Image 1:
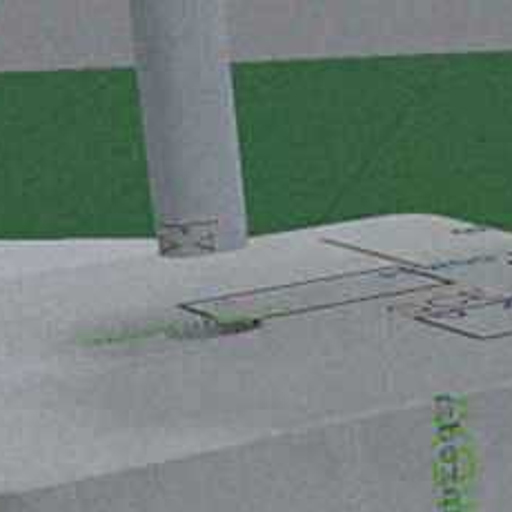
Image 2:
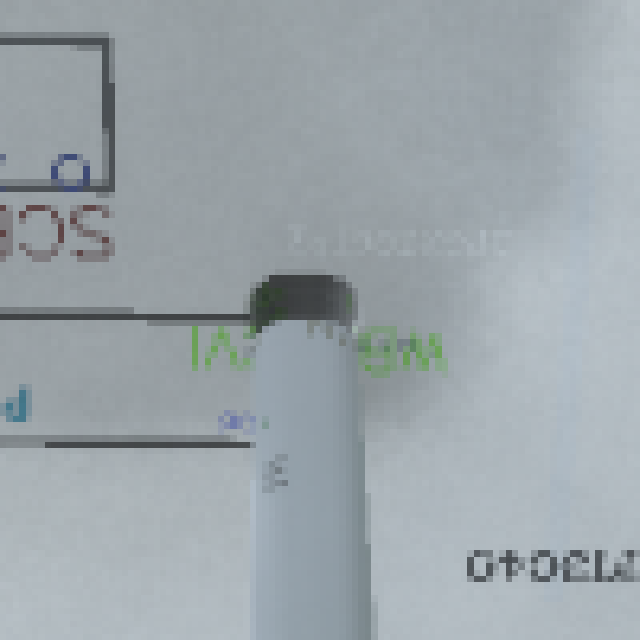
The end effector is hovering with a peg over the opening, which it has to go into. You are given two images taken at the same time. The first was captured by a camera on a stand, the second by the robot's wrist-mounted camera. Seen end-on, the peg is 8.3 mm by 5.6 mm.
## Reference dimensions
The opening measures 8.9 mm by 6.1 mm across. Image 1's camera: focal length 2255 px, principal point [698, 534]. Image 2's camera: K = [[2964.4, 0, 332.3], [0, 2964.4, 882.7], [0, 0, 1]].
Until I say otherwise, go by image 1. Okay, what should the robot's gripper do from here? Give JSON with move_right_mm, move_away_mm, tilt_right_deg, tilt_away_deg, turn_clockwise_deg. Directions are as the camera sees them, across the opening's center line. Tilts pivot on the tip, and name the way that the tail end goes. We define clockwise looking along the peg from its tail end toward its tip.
{"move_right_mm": 0.1, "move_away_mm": -0.2, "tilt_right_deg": 0, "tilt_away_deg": 0, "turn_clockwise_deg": 0}
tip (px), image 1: [203, 249]
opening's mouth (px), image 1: [214, 328]
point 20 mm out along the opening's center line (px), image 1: [189, 110]
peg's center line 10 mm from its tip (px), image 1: [191, 139]
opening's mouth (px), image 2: [303, 311]
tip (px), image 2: [305, 353]
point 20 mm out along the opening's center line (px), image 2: [306, 422]
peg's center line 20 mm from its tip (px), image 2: [308, 470]
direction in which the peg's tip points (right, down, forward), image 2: [-0.02, -0.57, 0.82]
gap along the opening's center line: 0.7 cm
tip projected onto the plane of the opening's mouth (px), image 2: [304, 314]
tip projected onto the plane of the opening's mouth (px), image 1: [212, 328]
